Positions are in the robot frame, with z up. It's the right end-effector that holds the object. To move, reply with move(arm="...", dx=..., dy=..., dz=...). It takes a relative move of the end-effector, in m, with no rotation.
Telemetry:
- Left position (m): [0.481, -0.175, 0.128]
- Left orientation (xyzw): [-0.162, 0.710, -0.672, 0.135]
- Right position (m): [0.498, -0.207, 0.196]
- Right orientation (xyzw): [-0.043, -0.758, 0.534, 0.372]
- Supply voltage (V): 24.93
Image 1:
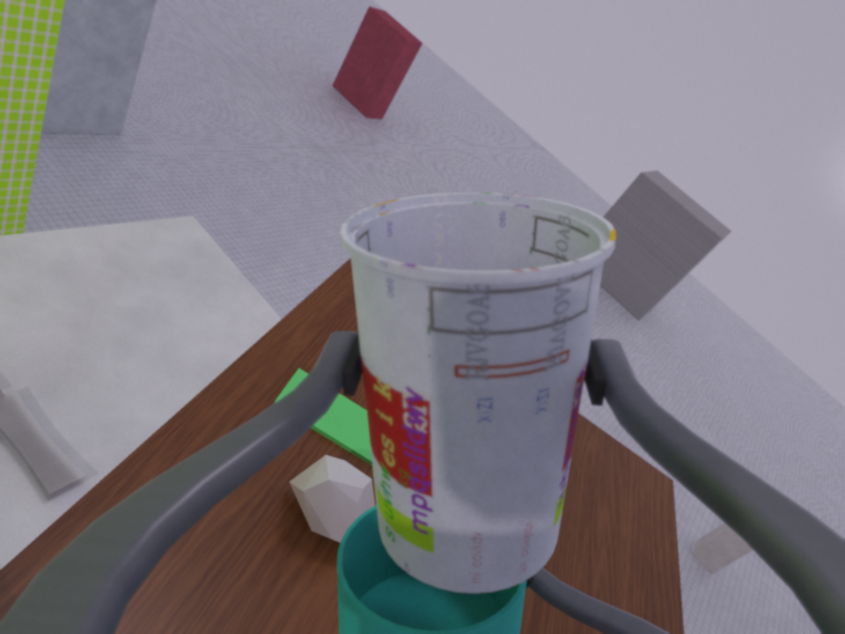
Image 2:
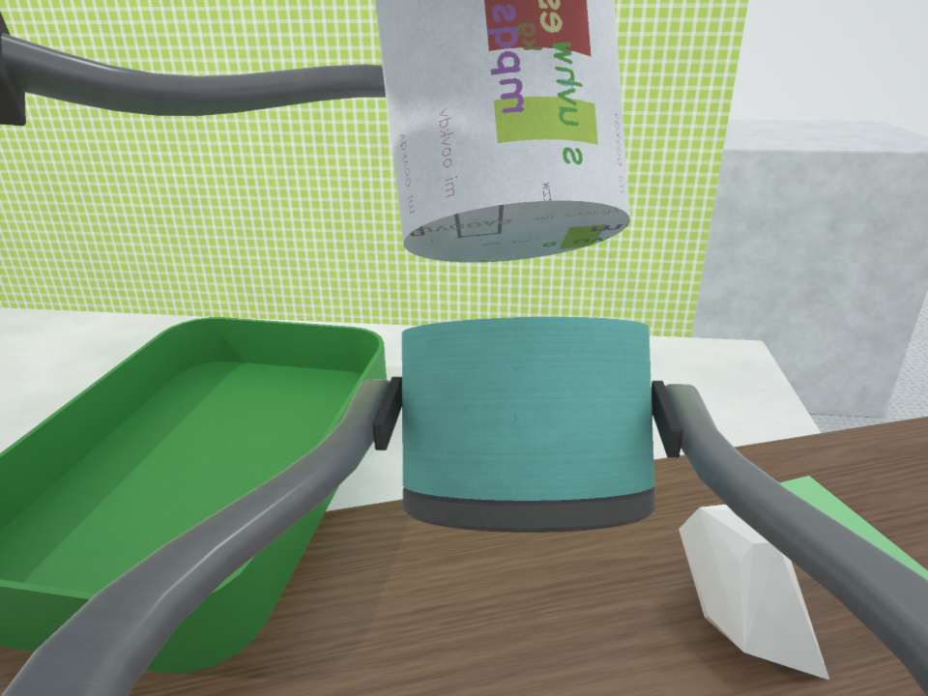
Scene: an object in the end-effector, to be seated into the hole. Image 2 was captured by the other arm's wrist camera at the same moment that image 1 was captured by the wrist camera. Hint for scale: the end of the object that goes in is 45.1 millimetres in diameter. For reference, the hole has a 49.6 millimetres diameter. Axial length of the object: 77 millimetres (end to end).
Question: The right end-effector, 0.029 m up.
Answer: move(arm="right", dx=0.000, dy=0.000, dz=0.029)
